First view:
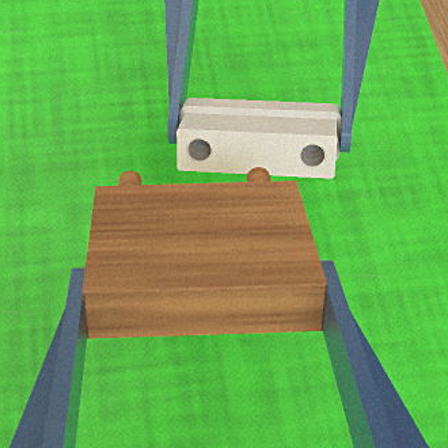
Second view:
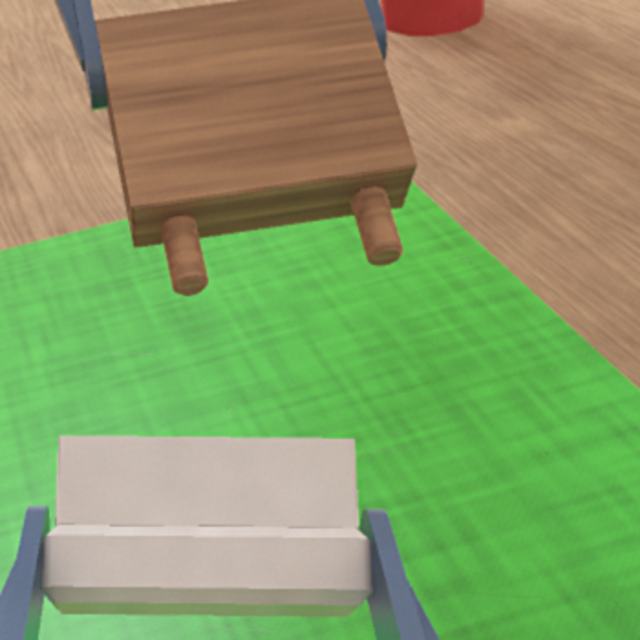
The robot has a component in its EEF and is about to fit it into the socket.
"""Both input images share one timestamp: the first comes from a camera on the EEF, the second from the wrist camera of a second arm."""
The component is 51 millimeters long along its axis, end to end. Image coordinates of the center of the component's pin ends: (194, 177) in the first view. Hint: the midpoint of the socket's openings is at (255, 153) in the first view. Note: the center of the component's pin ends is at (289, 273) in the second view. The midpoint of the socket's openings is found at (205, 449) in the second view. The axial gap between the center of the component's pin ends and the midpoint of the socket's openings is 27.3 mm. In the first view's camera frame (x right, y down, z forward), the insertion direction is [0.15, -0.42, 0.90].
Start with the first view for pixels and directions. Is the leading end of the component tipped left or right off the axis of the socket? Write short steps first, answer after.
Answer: Leading end at (194, 177)
50 mm back along its center line: (205, 310)
If it were straight, that would be at (156, 286)
The difference has a component of 52.9 px right
At about 5.35 px/mm, that's 52.9 / 5.35 = 9.9 mm
Its rear end leans asin(9.9 / 50) = 11° that way, so its leading end points left
So: left
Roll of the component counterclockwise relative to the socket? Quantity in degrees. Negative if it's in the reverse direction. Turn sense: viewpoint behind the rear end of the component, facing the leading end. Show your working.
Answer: Across its leading end, its midline runs from (118, 179) to (269, 175)
Matched to the socket, that would run from (118, 179) to (269, 175)
So it's rolled about 0°
So: 0
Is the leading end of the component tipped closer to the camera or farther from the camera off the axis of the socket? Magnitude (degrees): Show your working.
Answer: Leading end at (194, 177)
50 mm back along its center line: (205, 310)
If it were straight, that would be at (156, 286)
The difference has a component of 12.9 px farther from the camera
At about 4.49 px/mm, that's 12.9 / 4.49 = 2.9 mm
Its rear end leans asin(2.9 / 50) = 3° that way, so its leading end points closer to the camera
So: 3° closer
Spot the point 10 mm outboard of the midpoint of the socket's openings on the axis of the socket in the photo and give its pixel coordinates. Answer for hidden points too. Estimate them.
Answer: (252, 168)
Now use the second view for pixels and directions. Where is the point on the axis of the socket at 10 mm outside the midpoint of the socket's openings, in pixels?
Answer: (205, 387)
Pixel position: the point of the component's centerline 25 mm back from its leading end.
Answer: (256, 144)
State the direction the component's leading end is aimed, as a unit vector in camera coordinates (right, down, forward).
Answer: [0.17, 0.90, -0.40]
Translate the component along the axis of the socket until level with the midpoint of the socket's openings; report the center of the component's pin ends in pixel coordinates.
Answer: (294, 442)
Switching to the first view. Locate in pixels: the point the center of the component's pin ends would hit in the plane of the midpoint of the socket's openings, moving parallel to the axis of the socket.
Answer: (208, 137)
